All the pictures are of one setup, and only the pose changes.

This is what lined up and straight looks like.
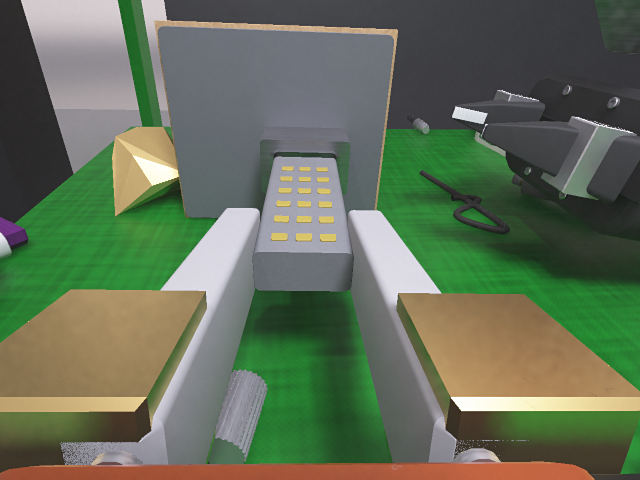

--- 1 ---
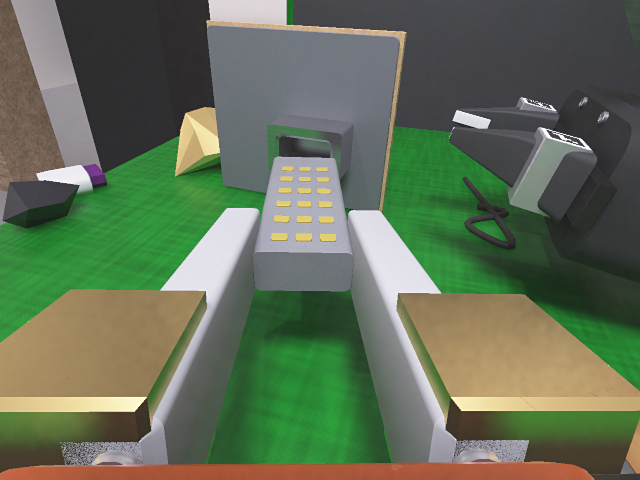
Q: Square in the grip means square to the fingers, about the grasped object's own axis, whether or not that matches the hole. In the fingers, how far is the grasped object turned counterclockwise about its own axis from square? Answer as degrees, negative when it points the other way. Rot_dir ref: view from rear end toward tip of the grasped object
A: 0

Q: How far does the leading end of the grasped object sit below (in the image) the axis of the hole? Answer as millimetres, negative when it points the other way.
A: -1.8

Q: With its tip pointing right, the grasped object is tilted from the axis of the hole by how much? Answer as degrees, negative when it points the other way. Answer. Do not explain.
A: -21

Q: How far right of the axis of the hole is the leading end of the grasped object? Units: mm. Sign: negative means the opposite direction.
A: +12.6
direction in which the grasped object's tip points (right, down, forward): [-0.03, -0.51, 0.86]
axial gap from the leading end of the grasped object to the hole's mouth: 29.9 mm

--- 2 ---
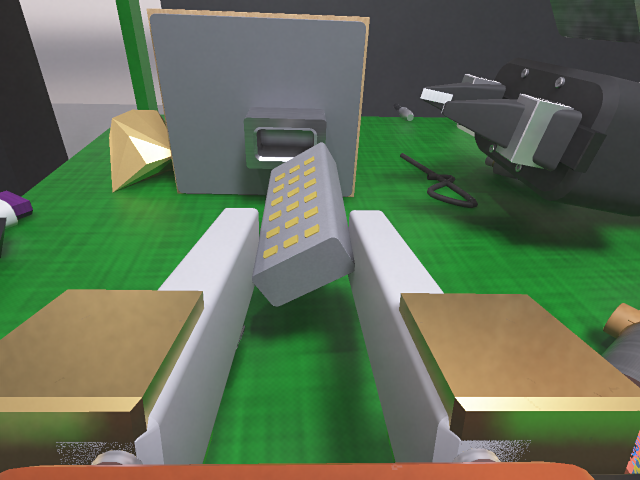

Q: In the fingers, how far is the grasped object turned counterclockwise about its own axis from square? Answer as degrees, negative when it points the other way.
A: +32

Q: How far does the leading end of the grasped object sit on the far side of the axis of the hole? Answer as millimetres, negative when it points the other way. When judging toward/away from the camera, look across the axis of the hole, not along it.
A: +1.6

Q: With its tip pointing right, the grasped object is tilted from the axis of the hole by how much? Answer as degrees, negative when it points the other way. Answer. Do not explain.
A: 0

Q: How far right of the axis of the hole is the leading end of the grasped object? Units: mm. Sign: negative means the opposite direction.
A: +10.2
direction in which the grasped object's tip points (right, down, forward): [-0.04, -0.53, 0.85]
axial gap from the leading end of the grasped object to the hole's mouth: 29.3 mm
